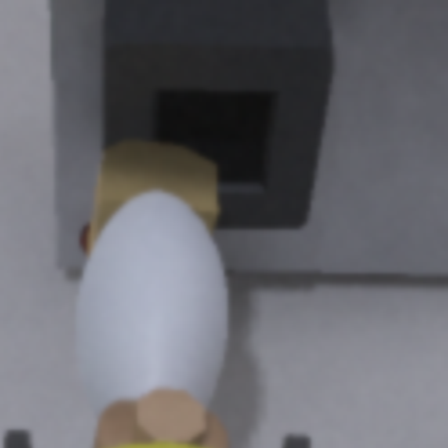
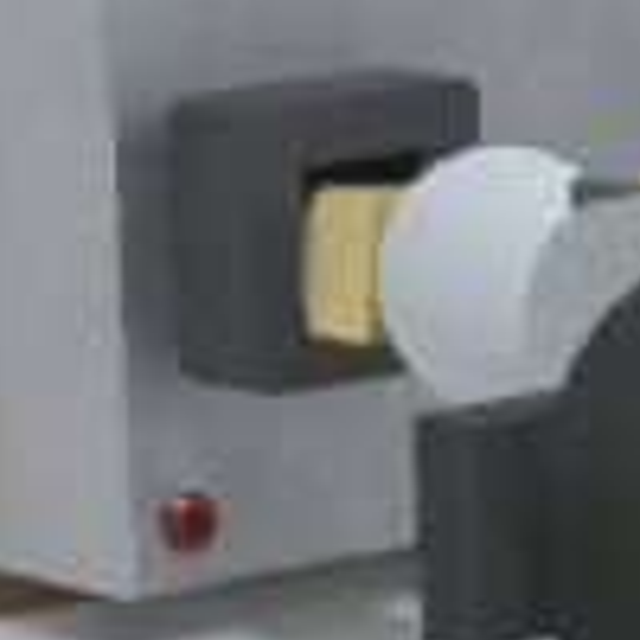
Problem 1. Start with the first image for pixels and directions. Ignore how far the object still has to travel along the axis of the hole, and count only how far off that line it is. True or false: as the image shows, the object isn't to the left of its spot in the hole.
False
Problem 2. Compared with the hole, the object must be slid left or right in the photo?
Right
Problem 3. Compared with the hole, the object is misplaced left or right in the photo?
Left
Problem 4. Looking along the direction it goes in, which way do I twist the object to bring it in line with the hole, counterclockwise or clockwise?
Twist it 7° counterclockwise.
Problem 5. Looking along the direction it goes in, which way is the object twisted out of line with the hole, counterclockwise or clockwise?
It's twisted 7° clockwise out of line.
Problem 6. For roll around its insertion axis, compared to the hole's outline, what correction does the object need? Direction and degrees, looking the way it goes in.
Counterclockwise 7°
